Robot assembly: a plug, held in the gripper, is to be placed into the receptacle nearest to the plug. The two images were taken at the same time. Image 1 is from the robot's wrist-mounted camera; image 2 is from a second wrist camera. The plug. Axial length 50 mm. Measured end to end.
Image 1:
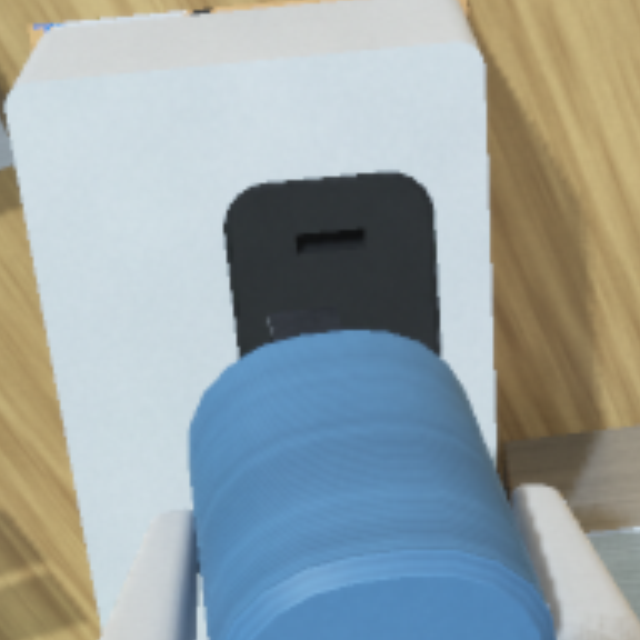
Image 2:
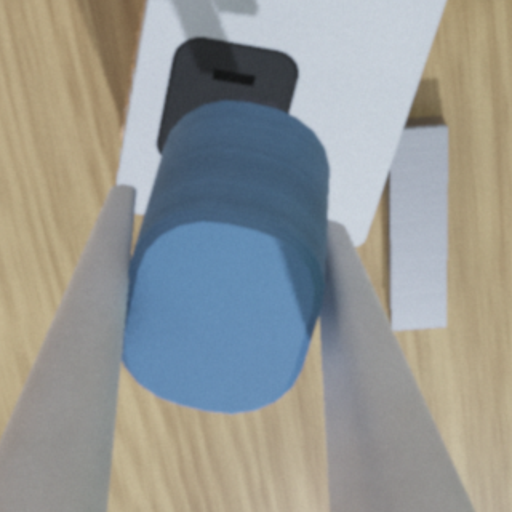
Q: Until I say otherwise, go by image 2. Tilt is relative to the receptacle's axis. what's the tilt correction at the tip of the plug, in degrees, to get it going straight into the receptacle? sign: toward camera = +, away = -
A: +8°
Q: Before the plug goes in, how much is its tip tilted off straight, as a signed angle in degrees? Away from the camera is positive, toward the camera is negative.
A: +8°
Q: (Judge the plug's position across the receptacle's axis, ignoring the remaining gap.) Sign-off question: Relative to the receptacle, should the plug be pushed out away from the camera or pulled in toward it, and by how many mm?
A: Out away from the camera, 2.0 mm
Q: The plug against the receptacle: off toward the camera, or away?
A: toward the camera
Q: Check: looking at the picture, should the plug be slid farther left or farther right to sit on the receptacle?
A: Farther left
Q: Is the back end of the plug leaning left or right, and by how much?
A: Left, 5°
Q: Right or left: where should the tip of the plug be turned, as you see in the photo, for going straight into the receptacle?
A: left
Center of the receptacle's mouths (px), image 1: (335, 302)
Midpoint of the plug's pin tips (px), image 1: (306, 373)
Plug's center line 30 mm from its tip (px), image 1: (351, 563)
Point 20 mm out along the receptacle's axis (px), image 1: (340, 387)
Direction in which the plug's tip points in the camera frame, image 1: [-0.11, -0.60, 0.79]
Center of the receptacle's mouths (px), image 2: (226, 109)
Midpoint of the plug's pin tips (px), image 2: (248, 137)
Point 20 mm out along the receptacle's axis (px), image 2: (224, 182)
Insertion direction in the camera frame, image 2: [0.01, -0.62, 0.78]
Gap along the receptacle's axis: 10.7 mm
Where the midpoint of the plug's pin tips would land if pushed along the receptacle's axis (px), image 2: (248, 99)
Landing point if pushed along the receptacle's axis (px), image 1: (305, 329)
